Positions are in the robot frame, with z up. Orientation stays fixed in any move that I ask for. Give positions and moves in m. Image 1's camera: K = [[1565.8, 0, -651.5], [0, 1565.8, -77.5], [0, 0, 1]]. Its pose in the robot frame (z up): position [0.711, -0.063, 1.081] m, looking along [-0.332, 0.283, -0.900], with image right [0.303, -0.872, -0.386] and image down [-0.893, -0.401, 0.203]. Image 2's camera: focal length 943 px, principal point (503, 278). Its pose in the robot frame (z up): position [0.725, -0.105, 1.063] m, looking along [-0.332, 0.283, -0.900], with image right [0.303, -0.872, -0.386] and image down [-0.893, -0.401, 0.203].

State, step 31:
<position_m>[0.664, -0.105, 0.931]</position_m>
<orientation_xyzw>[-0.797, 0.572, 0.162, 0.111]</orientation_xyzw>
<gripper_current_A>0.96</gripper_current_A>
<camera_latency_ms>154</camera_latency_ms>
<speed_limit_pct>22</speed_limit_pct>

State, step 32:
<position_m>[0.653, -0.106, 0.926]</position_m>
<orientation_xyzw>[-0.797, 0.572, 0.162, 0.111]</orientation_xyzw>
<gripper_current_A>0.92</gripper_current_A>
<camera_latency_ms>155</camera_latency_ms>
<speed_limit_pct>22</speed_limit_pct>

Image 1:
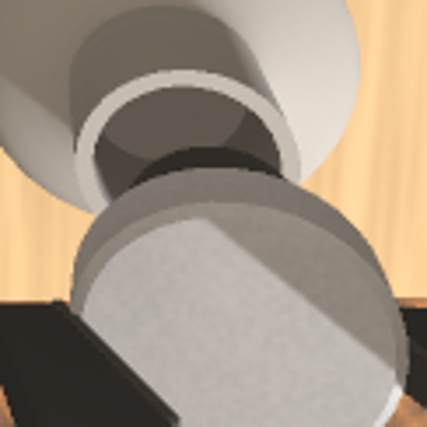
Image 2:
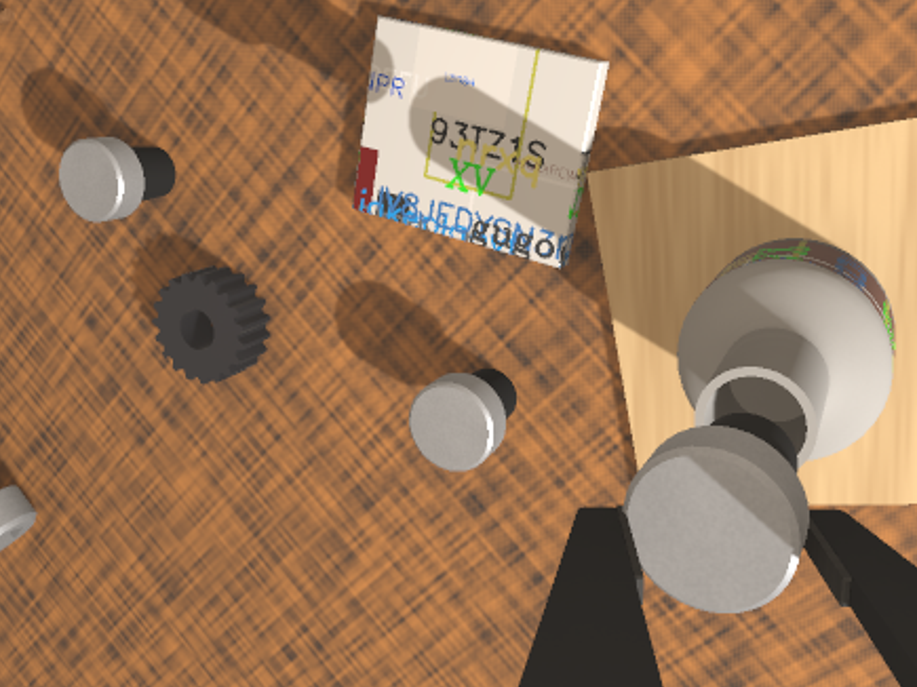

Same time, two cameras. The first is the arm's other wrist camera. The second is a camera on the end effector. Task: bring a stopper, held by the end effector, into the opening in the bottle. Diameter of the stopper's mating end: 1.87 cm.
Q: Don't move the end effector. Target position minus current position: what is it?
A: [0.000, 0.000, 0.000]

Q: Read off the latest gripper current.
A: 0.92 A

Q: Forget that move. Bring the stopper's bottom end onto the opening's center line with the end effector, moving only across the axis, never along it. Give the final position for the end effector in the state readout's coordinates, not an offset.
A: [0.653, -0.105, 0.926]
